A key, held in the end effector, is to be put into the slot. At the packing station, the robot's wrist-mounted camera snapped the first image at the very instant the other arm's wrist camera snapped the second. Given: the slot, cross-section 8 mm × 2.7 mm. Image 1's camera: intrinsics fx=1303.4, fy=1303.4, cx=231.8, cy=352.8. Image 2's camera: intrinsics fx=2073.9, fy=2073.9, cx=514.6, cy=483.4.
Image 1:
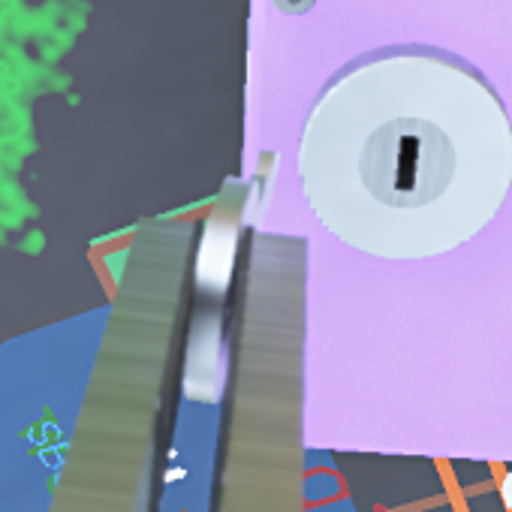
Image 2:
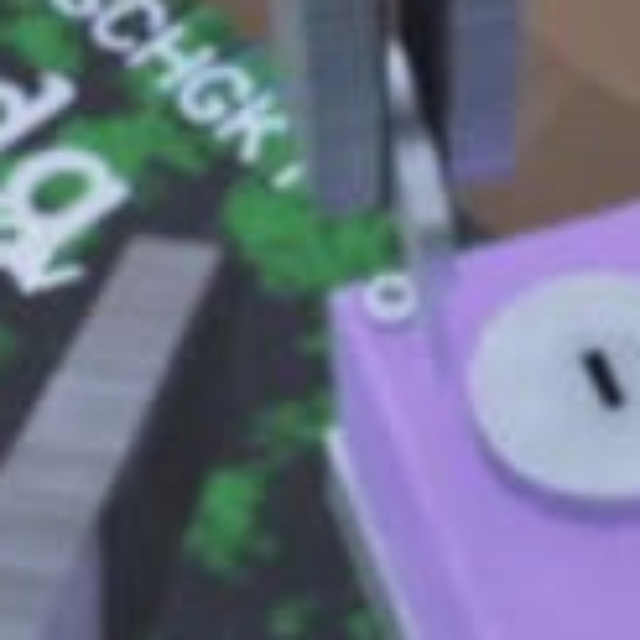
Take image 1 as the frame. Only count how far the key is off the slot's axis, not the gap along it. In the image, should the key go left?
No
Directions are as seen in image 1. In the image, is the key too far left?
Yes
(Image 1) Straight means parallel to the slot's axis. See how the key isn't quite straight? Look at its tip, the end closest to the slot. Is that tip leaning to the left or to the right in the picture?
Right
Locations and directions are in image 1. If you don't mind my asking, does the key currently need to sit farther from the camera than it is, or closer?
farther
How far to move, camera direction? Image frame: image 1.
5 mm away from the camera.
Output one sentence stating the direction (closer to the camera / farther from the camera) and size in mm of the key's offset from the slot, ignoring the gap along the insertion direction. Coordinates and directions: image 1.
The key is 5 mm closer to the camera.
